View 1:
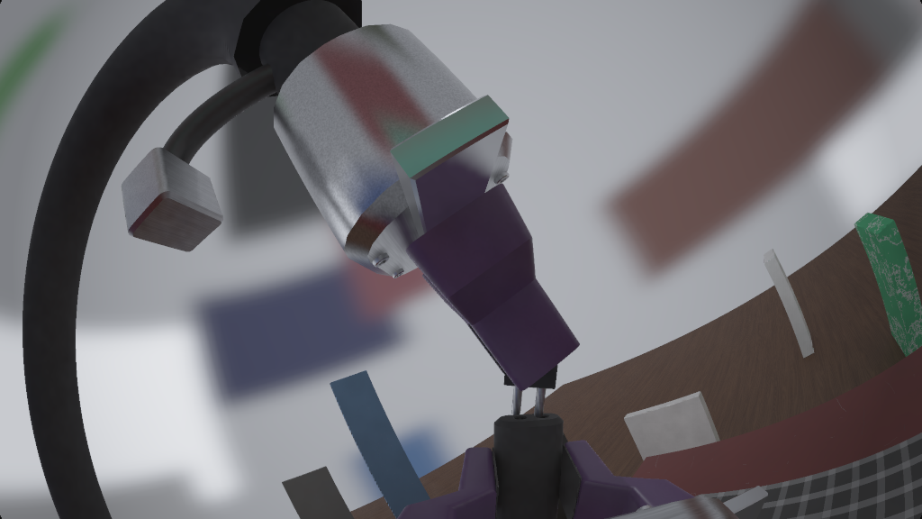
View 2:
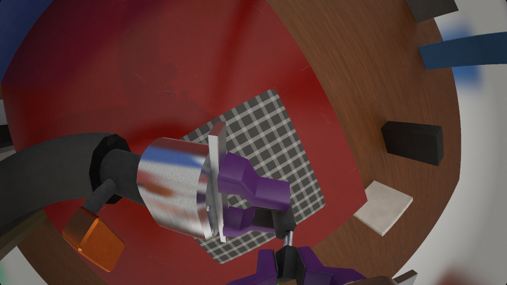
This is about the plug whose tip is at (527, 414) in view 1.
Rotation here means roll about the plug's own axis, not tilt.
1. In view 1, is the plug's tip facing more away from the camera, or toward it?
away

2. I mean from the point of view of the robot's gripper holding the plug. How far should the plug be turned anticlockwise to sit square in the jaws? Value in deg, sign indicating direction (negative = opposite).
18
